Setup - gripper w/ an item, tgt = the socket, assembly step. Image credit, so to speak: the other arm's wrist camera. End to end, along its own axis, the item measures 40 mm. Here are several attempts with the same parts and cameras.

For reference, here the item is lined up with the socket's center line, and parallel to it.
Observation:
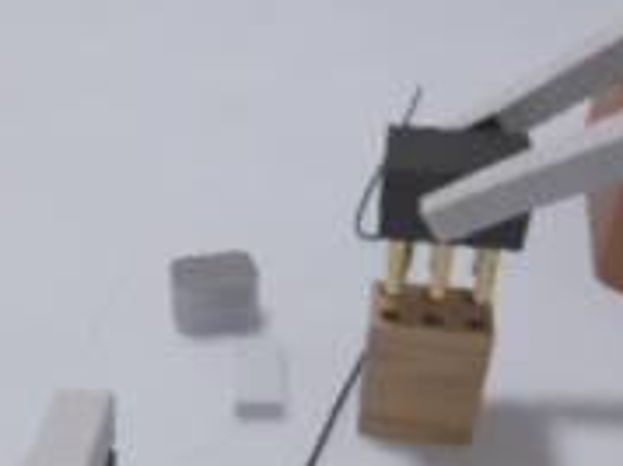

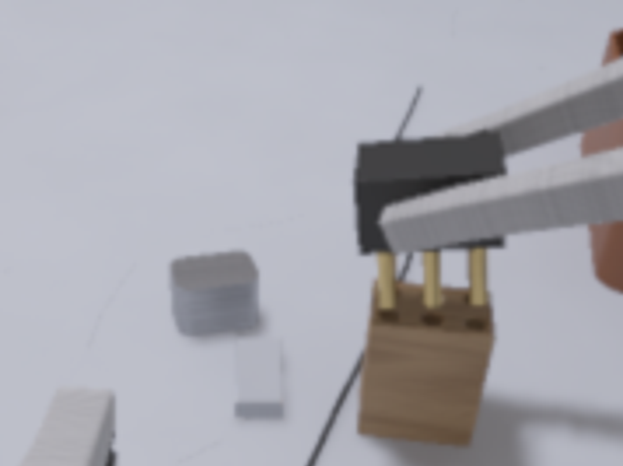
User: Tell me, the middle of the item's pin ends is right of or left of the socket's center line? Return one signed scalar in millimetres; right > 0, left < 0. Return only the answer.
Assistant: -1
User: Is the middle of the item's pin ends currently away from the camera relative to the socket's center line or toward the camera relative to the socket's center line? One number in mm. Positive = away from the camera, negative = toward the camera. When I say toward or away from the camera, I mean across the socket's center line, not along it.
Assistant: -3
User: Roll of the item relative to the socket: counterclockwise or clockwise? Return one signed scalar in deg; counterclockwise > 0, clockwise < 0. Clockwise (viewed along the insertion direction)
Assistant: -0.3
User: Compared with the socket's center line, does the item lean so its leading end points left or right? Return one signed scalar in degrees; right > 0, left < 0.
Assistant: 10.0
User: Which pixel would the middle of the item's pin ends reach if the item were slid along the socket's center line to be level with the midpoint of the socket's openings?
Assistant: [429, 311]
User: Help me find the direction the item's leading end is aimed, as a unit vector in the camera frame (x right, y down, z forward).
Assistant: [0.14, 0.83, 0.54]

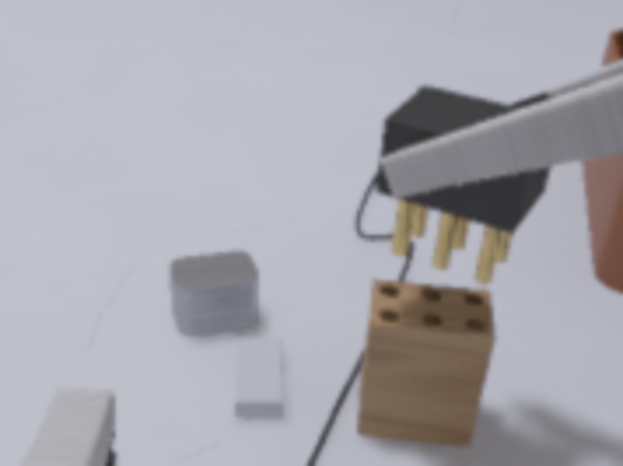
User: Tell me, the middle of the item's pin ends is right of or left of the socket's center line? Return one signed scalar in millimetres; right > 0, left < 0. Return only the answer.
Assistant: 2
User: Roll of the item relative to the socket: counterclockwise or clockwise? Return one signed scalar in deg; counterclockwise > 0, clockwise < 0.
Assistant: -23.7
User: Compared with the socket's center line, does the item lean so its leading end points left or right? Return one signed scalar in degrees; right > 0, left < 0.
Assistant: 0.0
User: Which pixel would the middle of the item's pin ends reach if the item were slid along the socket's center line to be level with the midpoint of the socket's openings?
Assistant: [439, 306]
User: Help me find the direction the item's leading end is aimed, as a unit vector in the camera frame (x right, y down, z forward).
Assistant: [-0.02, 0.79, 0.62]
